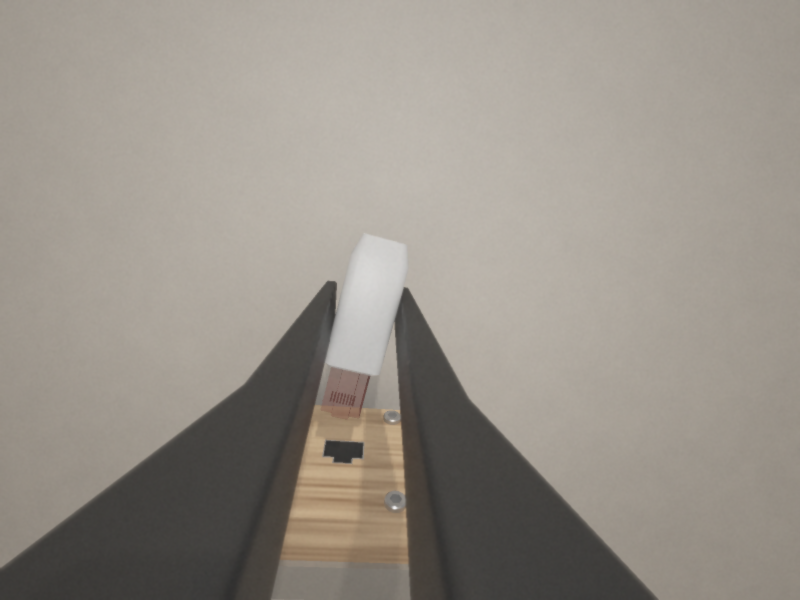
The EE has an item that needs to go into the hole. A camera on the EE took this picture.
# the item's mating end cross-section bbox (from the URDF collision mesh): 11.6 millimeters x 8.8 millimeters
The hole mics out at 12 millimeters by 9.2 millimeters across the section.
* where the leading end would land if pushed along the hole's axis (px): (337, 449)
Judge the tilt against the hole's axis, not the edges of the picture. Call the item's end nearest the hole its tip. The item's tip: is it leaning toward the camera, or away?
toward
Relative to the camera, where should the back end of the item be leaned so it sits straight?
Toward the camera
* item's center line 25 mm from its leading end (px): (360, 331)
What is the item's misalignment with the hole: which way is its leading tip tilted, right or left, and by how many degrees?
Left, 10.1 degrees
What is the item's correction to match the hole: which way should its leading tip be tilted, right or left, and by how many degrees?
Right, 10.1 degrees
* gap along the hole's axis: 15 mm
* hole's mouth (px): (343, 449)
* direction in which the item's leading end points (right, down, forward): [-0.26, 0.95, 0.15]
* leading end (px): (340, 410)
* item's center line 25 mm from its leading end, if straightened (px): (345, 336)
